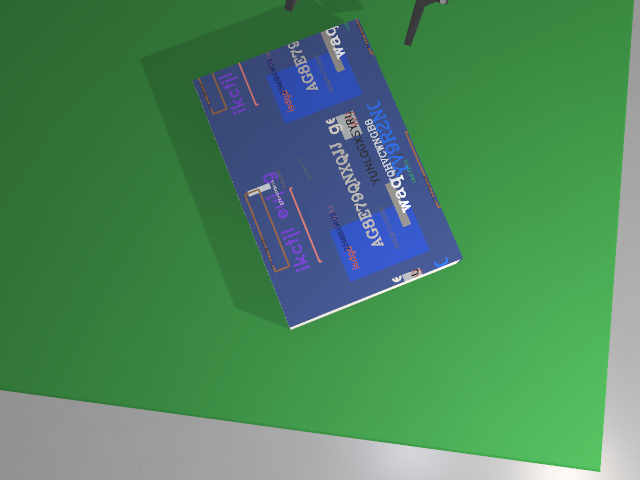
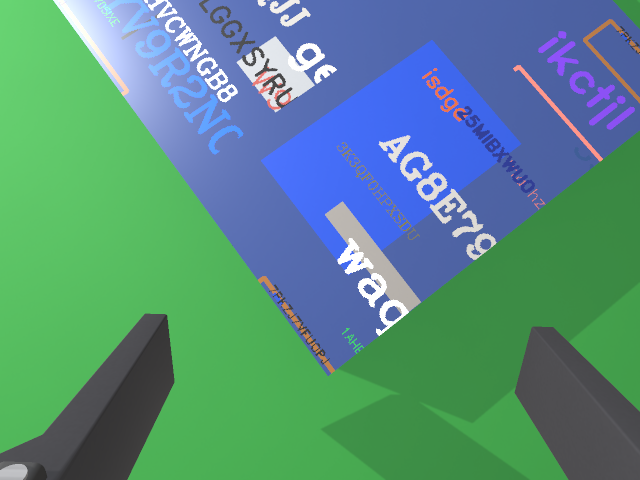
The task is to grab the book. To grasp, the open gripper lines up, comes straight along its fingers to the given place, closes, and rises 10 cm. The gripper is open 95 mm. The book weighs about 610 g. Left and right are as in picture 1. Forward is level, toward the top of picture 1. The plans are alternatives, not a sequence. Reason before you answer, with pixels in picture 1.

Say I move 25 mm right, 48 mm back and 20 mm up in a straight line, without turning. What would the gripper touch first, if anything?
Path of the gripper's tip: [350, 20] to [384, 66]
Height above the table: 29 mm to 50 mm
Nothing is in the way.
Answer: Nothing

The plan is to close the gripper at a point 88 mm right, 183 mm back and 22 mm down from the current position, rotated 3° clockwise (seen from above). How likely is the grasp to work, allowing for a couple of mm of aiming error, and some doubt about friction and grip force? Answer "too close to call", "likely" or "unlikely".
Open fingertips: [404, 224] and [515, 265]
Their height above the table: 8 mm
Way in: a finger hits the book at [408, 194].
Answer: unlikely
